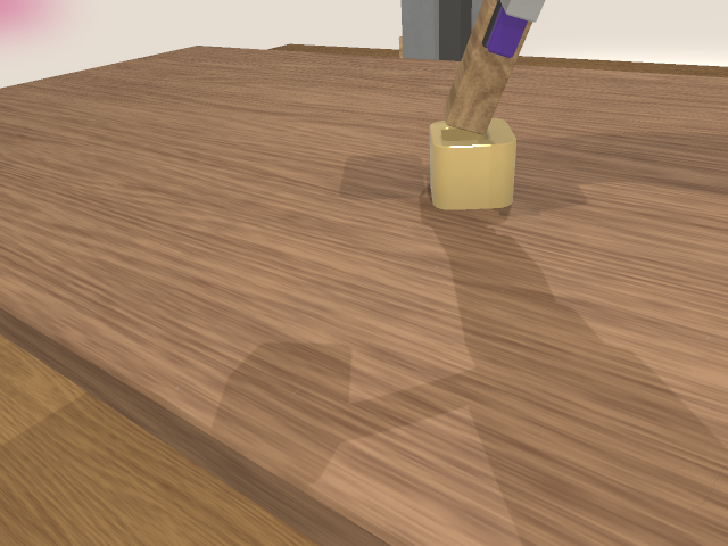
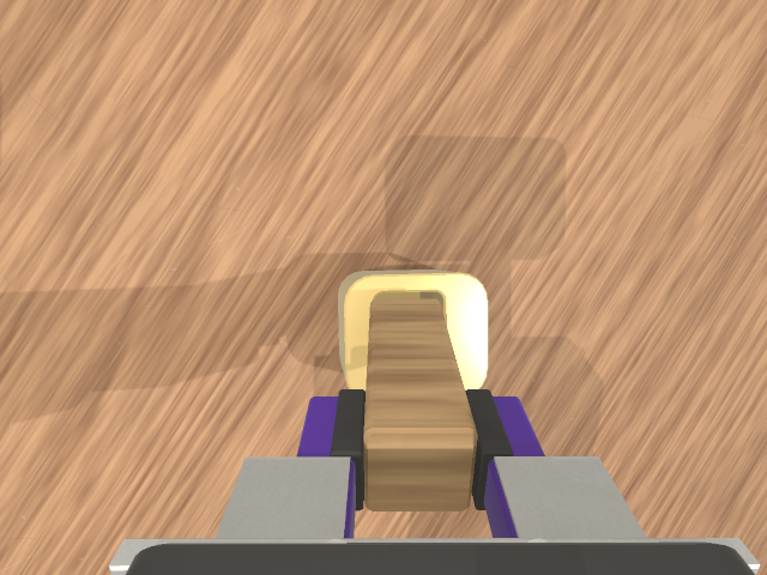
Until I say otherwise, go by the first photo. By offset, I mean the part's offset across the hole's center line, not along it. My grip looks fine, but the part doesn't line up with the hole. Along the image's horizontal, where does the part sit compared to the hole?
To the left of it.

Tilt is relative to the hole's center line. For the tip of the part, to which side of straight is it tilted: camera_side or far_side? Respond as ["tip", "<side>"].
["tip", "far_side"]

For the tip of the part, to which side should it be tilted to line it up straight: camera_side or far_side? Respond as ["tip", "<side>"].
["tip", "camera_side"]

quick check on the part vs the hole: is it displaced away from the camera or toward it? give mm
toward the camera, 4.3 mm

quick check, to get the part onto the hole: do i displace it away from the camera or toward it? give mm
away from the camera, 4.3 mm

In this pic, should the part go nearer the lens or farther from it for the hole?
Farther

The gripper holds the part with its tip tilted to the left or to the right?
The tip is tilted to the left.
